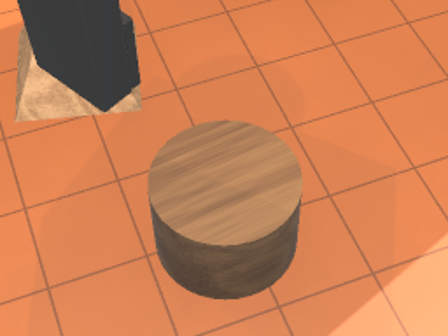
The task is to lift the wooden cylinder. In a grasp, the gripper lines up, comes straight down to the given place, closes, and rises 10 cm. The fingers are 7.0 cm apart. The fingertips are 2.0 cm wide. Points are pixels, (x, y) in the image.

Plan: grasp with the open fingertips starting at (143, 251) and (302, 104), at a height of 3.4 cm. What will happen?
The fingers miss it, and close on air.
